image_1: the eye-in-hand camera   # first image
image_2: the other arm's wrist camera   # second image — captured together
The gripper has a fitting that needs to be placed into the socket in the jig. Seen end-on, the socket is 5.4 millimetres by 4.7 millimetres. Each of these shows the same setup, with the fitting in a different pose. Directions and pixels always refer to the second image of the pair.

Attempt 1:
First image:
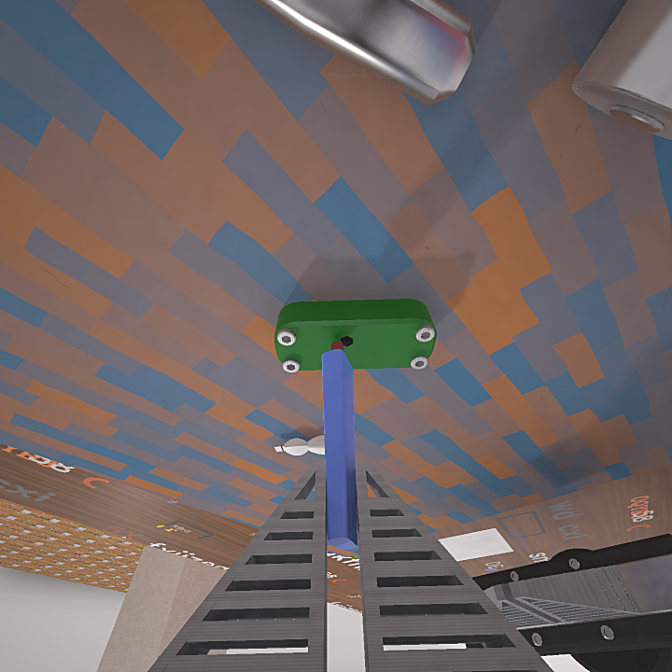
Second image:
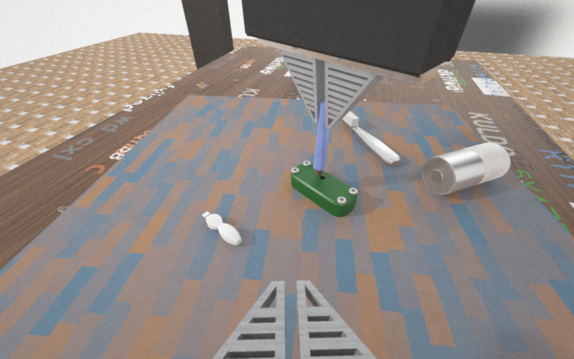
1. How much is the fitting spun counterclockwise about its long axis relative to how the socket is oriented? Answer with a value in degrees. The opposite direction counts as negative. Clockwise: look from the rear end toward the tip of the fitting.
19.7
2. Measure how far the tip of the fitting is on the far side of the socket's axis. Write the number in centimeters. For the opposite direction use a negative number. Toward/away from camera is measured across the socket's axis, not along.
0.21
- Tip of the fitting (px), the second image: [319, 174]

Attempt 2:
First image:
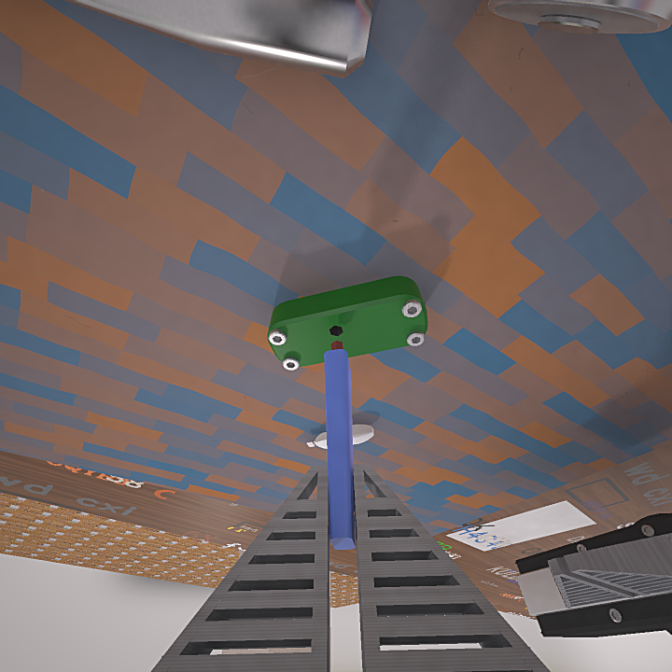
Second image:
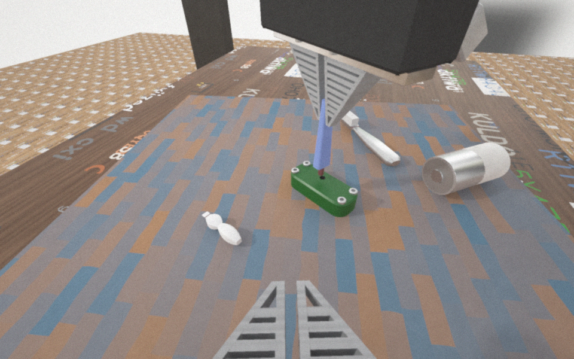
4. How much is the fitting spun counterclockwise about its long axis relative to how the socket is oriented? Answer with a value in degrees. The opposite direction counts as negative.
-5.7
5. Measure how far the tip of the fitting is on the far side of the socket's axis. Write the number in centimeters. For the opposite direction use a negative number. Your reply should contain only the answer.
-0.19
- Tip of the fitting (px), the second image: [320, 174]

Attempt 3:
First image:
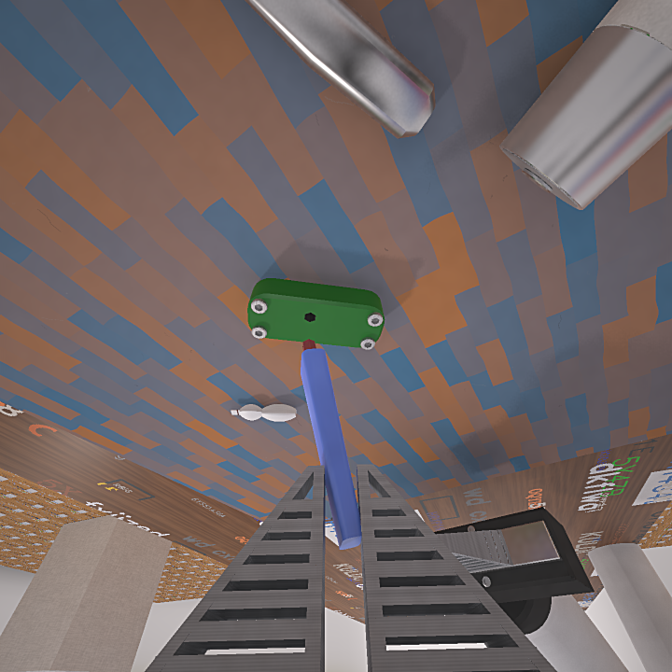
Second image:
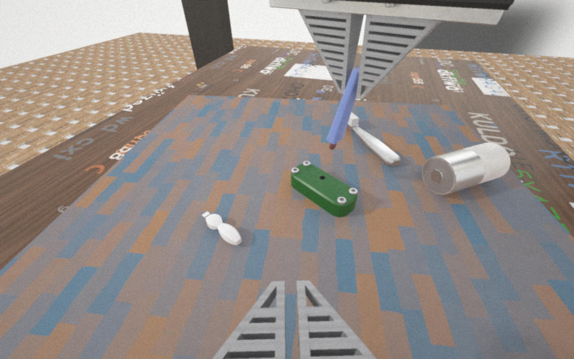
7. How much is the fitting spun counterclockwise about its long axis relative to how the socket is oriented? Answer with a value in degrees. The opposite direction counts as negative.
2.3
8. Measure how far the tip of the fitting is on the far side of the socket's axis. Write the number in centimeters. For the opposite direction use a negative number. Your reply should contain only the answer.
0.68
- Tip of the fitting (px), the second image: [331, 148]

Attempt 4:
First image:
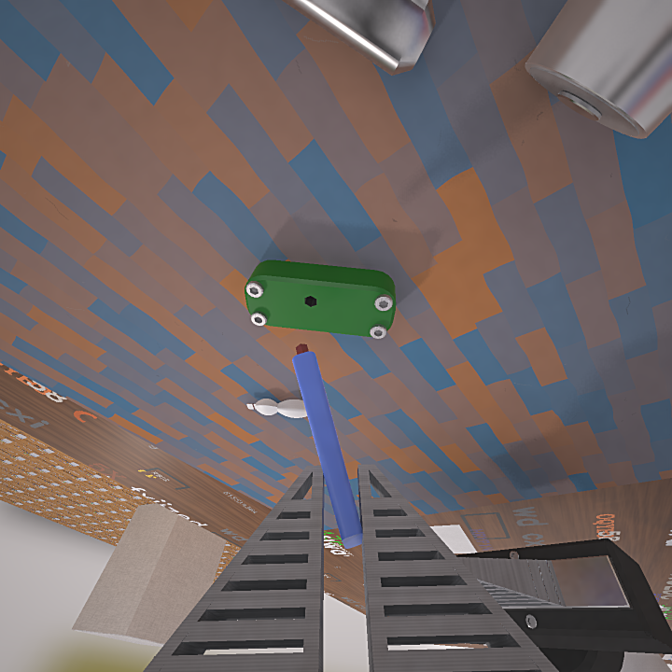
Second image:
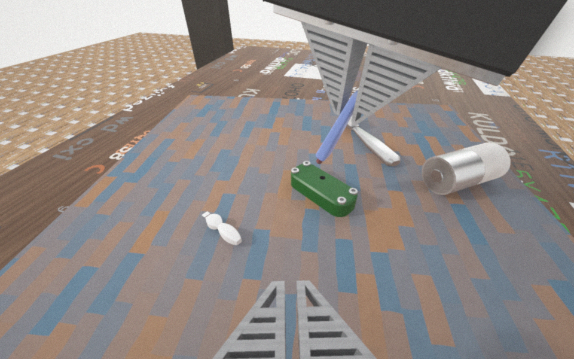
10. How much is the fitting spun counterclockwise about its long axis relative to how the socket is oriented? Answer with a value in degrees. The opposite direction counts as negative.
11.5
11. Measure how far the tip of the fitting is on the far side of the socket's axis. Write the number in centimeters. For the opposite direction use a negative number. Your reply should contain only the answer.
-0.55
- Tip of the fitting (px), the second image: [318, 162]

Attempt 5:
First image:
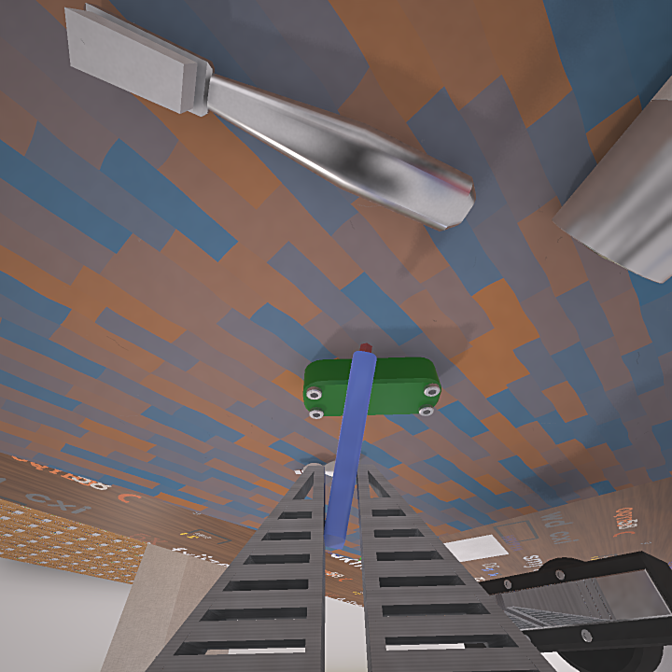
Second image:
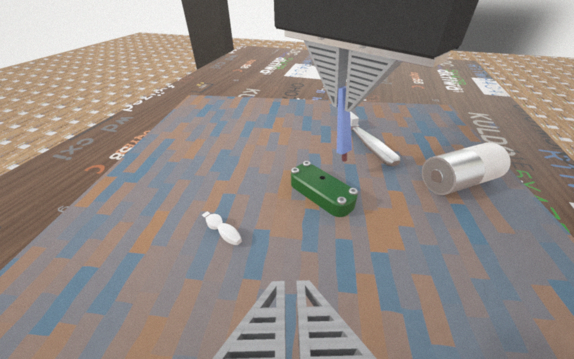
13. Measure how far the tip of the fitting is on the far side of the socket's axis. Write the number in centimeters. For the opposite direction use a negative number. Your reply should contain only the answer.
2.64
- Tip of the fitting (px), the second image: [344, 160]
